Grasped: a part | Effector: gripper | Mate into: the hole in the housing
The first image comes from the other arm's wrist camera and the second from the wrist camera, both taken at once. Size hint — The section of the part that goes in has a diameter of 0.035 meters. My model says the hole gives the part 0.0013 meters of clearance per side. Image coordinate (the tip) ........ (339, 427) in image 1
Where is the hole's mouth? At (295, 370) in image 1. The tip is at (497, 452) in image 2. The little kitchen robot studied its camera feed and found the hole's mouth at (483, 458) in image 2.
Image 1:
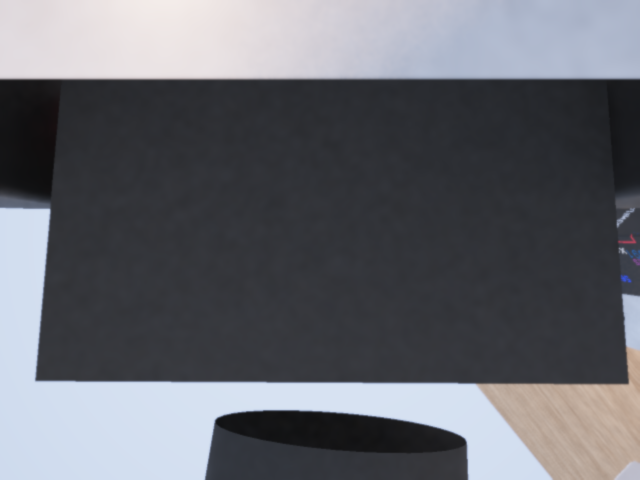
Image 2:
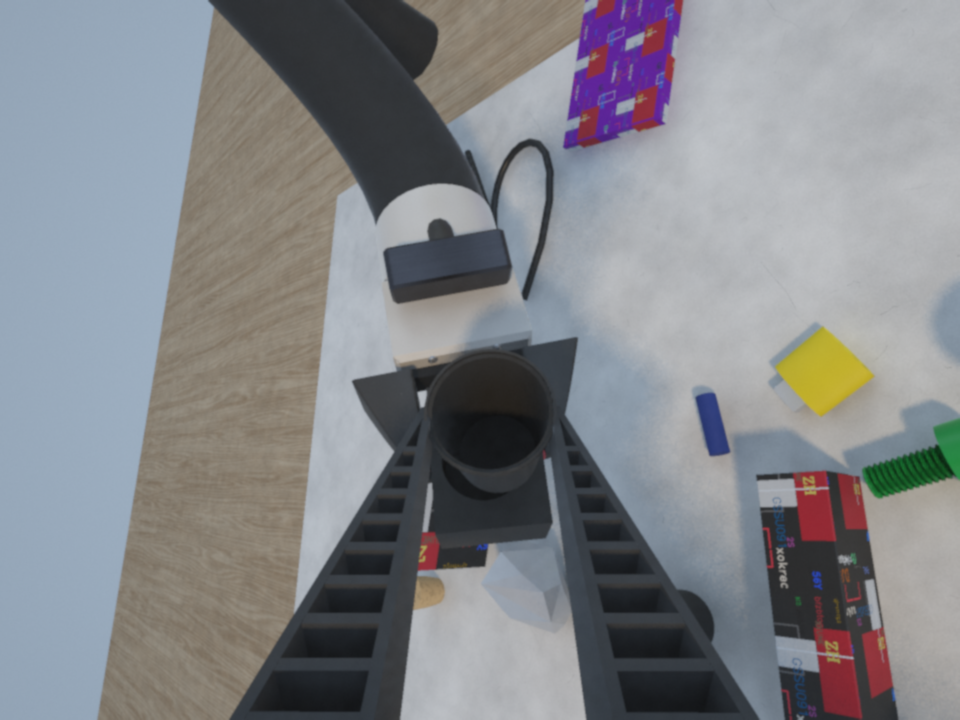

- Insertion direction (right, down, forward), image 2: [0.02, 0.43, 0.90]

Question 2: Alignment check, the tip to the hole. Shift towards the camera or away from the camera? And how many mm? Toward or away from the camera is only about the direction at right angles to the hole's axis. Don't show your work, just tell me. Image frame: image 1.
1.0 mm towards

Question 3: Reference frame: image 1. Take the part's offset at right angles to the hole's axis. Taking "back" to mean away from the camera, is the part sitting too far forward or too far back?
too far back
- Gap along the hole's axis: 7.9 mm
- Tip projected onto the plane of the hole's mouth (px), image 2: (497, 457)
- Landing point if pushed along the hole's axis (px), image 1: (340, 370)

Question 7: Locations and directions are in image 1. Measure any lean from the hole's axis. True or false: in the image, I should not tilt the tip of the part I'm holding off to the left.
False

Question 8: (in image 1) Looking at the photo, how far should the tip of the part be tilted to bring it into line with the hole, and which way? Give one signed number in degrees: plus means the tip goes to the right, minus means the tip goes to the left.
-3.7°
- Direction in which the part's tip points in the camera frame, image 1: [0.07, -0.99, 0.15]

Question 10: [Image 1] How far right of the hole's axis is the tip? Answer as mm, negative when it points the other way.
6.3

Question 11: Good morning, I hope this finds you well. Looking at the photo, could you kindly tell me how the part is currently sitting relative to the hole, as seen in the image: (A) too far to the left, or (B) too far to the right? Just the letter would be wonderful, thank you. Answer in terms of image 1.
B
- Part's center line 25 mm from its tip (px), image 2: (494, 436)

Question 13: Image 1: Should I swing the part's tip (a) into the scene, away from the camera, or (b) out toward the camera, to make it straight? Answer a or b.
a

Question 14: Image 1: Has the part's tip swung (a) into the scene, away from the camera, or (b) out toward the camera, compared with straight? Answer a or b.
b

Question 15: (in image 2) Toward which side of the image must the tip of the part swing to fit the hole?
Left

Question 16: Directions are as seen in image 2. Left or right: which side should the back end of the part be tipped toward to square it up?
Right
